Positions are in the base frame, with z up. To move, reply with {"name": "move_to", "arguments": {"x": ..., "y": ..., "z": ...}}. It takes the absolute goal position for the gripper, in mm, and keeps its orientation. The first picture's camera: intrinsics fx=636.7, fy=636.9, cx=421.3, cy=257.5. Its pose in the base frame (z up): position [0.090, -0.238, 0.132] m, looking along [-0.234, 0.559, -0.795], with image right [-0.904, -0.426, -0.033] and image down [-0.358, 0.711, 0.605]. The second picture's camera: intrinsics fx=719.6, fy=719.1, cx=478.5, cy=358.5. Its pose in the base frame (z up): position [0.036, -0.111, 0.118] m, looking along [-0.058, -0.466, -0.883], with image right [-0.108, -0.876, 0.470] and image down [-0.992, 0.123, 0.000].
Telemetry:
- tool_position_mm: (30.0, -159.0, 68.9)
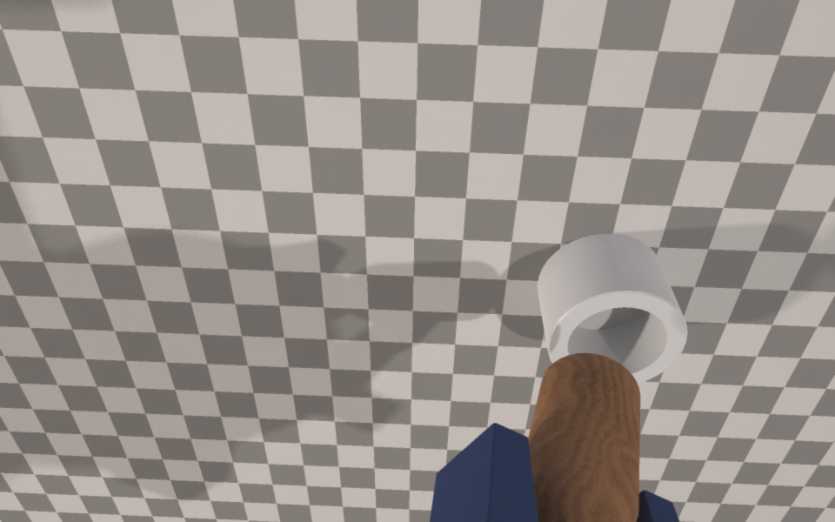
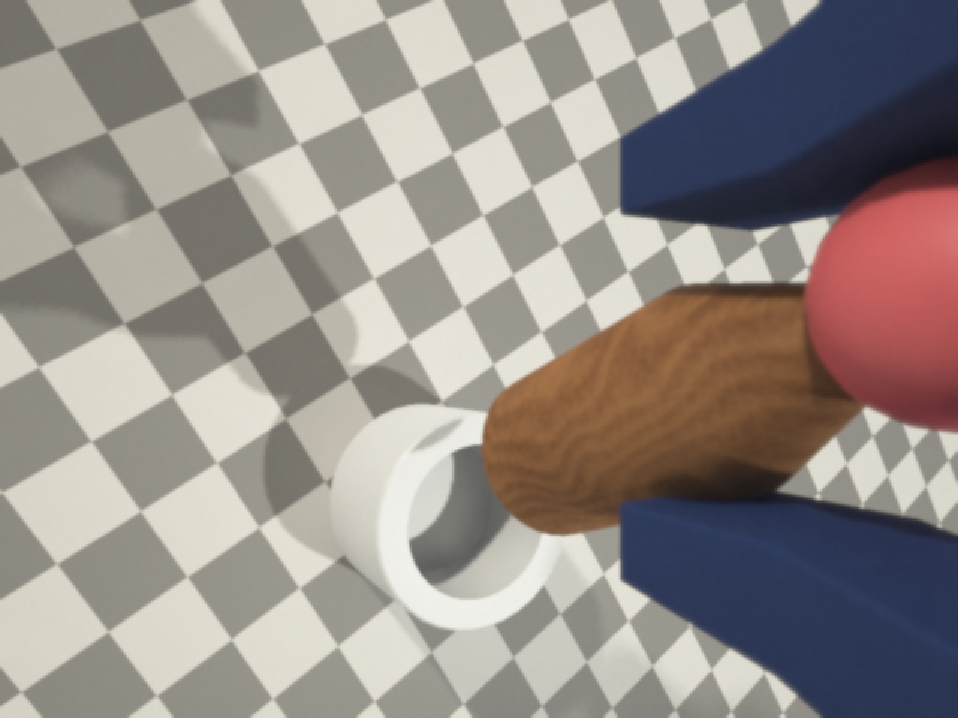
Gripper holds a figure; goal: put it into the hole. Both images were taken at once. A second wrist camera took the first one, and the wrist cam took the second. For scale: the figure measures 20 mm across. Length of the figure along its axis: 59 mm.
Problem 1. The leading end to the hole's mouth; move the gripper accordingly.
{"name": "move_to", "arguments": {"x": 17.5, "y": -158.2, "z": 48.5}}
